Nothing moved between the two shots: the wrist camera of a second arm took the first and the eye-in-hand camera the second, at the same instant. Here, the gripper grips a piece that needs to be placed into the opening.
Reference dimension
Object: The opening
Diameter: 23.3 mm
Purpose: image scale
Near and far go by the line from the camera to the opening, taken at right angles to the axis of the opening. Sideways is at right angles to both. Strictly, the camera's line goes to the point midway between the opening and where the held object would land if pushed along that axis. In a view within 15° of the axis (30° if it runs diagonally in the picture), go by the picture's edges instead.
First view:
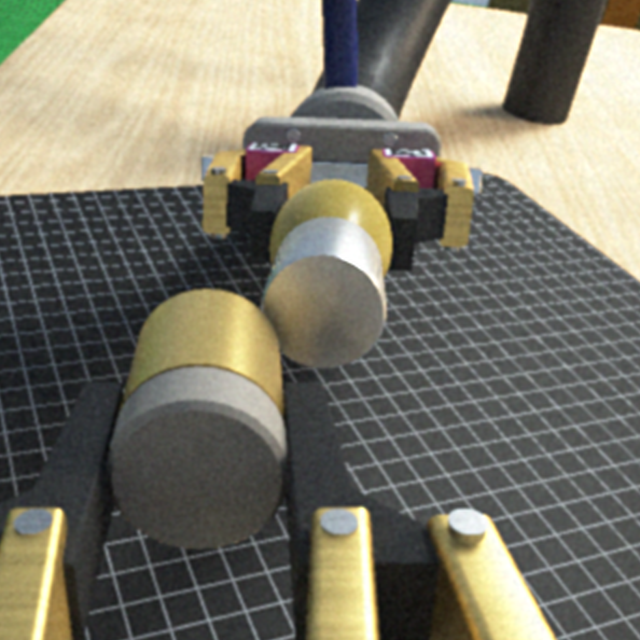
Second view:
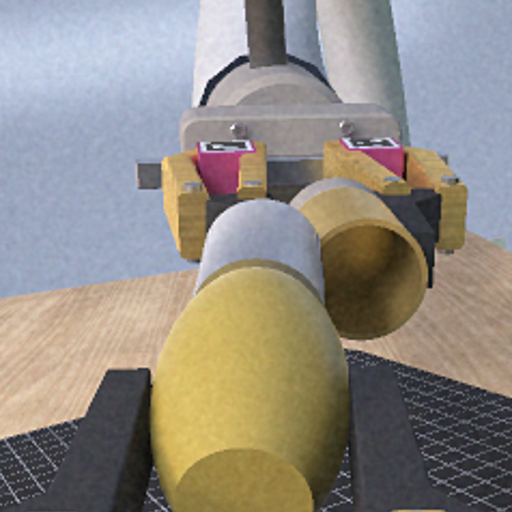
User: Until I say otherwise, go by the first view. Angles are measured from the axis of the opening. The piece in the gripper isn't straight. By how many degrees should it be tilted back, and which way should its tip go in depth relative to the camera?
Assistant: 7°, tip away from the camera
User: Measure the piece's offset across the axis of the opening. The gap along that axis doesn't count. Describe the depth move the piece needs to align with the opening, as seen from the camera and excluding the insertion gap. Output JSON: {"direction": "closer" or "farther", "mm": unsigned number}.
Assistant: {"direction": "farther", "mm": 6.4}
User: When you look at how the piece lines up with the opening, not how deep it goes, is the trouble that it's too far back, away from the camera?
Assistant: No
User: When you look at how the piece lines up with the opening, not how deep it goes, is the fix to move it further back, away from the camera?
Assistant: Yes
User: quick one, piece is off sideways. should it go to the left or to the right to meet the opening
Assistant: to the left
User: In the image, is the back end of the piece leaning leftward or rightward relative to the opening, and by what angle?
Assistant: Rightward, 7°
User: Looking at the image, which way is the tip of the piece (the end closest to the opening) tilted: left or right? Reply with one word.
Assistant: left
